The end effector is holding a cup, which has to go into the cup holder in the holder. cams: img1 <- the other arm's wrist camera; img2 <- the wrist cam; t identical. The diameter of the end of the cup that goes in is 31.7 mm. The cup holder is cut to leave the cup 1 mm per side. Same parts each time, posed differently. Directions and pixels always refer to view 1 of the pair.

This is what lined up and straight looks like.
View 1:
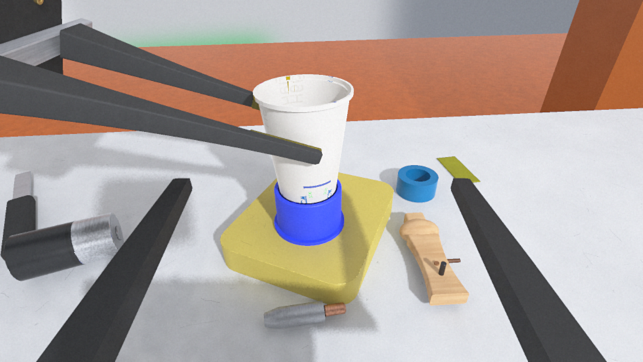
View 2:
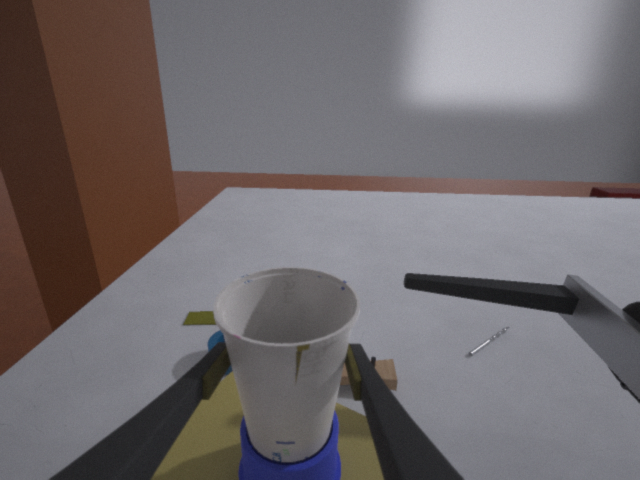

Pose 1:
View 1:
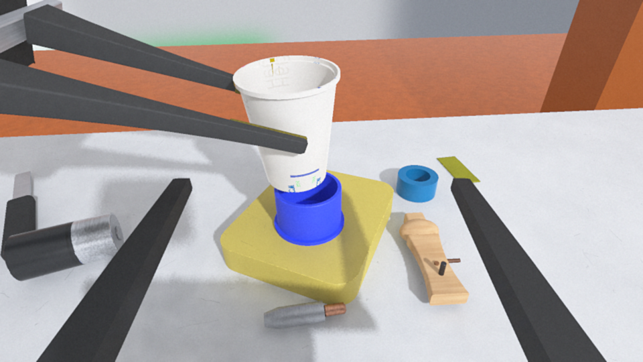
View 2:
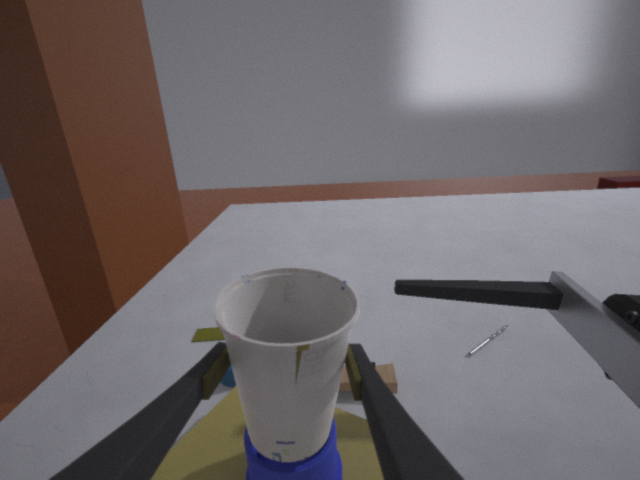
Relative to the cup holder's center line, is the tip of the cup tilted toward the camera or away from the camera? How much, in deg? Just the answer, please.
Away, 4°
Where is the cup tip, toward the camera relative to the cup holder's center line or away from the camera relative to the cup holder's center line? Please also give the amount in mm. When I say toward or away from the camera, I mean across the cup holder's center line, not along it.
Toward, 1.4 mm
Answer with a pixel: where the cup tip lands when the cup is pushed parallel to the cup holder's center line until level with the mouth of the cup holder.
(297, 188)
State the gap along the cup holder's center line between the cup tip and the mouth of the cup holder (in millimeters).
9.7 mm

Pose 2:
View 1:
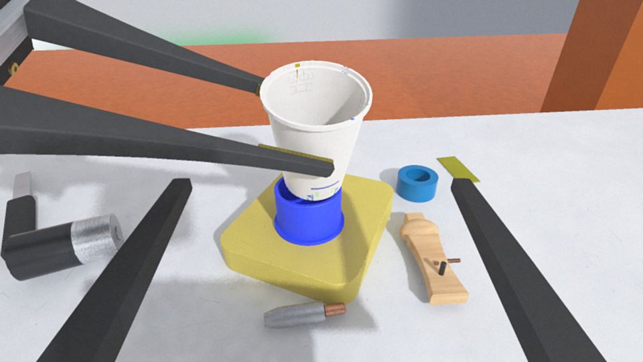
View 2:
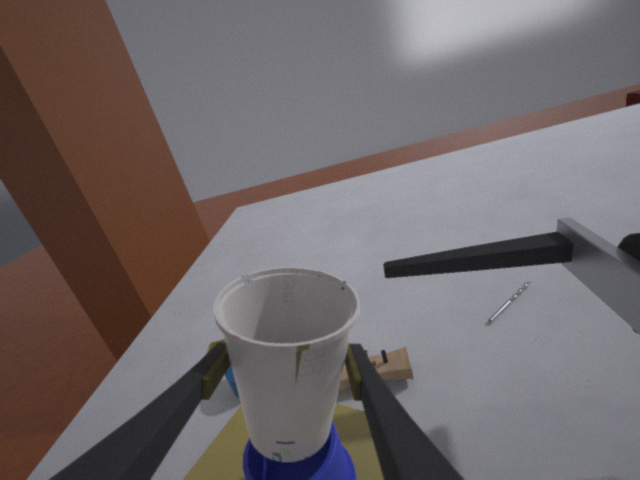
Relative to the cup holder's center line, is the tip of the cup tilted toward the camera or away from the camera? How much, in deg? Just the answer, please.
Away, 16°
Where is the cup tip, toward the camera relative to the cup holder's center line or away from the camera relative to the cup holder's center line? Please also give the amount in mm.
Toward, 2.1 mm
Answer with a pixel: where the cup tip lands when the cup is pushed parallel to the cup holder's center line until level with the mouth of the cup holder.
(314, 188)
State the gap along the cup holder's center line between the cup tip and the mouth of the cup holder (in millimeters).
7.4 mm

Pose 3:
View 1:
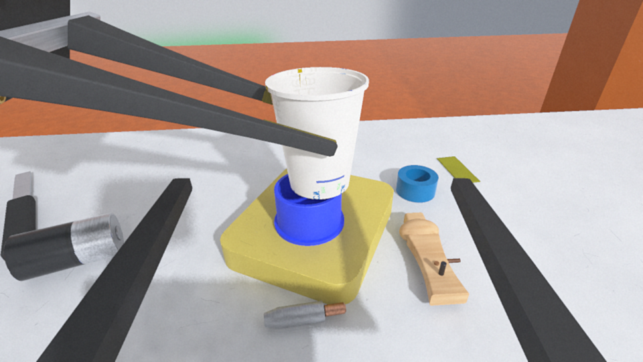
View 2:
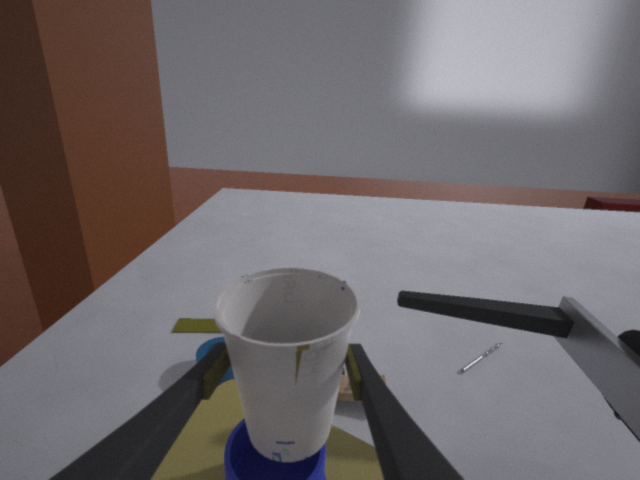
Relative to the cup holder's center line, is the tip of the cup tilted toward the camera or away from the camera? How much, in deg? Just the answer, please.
Toward, 2°
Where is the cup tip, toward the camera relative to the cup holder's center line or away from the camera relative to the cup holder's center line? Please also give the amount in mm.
Toward, 4.2 mm
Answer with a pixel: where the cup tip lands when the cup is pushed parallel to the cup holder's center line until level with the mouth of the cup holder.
(319, 190)
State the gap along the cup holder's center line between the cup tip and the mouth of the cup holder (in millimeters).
5.2 mm

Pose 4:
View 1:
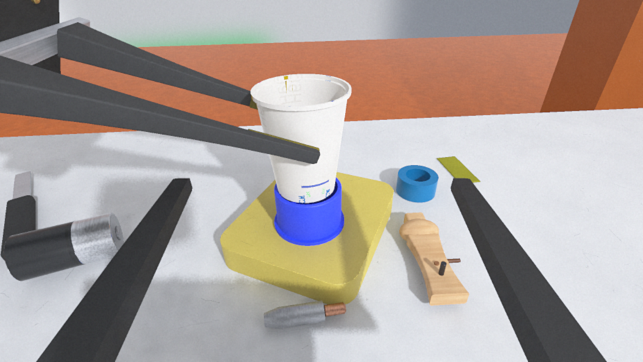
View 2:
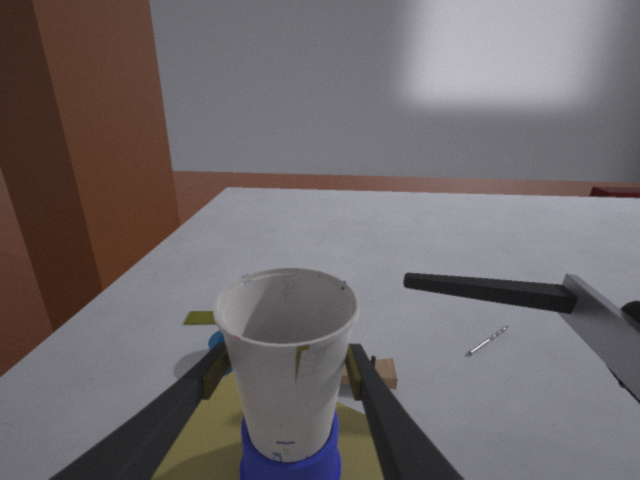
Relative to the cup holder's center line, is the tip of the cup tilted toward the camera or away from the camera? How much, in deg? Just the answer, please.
0°
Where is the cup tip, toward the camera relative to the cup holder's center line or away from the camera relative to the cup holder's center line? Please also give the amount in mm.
Toward, 0.1 mm
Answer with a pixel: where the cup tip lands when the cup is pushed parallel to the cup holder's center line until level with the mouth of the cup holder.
(306, 186)
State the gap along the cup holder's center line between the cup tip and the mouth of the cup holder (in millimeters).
0.5 mm

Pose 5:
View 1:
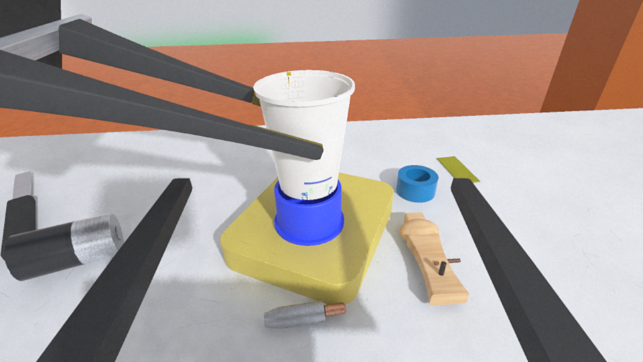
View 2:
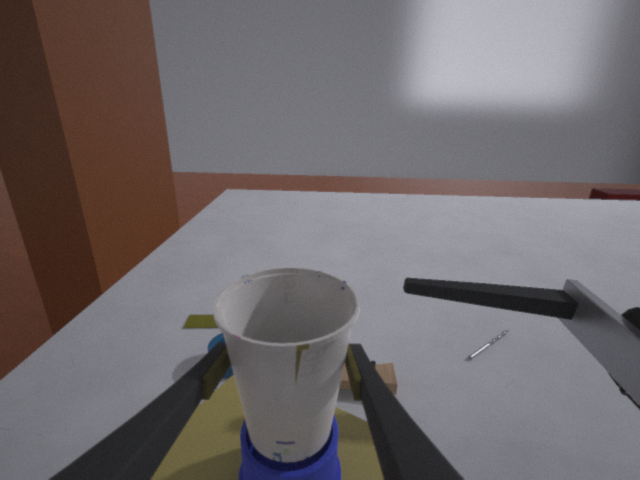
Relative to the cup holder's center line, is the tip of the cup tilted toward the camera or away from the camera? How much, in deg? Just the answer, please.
0°
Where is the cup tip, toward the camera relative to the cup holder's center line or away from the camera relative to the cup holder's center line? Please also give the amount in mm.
Toward, 0.1 mm
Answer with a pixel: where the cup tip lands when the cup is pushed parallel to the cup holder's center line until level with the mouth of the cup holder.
(308, 186)
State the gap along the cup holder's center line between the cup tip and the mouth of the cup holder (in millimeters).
2.4 mm
